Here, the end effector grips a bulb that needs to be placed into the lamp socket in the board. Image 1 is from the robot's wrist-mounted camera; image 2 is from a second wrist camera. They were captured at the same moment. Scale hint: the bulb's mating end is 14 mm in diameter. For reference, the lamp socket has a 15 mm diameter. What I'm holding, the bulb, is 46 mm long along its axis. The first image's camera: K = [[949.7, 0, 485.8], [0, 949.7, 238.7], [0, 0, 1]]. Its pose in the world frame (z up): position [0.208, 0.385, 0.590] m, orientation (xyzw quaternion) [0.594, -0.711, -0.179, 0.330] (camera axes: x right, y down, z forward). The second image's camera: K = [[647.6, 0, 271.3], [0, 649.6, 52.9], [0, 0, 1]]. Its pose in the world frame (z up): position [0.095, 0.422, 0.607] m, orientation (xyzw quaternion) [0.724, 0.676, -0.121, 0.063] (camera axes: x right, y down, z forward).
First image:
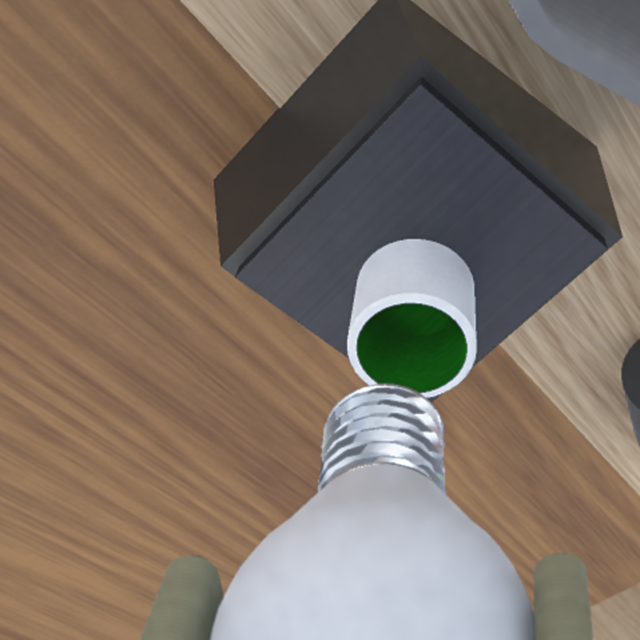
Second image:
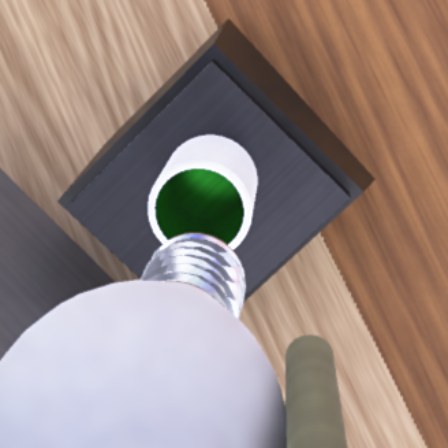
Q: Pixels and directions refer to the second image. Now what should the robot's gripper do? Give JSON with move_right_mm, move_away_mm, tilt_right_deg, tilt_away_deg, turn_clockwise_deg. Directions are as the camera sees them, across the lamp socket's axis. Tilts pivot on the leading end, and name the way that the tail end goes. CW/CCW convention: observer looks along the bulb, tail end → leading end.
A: {"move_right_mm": -2.9, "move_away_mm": -1.0, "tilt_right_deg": 2, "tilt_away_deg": -1, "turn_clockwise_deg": 0}
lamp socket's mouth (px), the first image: (412, 349)
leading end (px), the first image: (384, 427)
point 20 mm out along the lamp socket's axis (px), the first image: (405, 450)
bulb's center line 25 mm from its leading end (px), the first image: (378, 601)
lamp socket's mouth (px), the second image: (199, 211)
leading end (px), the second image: (197, 277)
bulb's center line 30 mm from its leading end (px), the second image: (135, 438)
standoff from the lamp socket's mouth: 18.2 mm
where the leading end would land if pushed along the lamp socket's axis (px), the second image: (214, 222)
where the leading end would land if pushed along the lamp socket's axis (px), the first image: (392, 338)
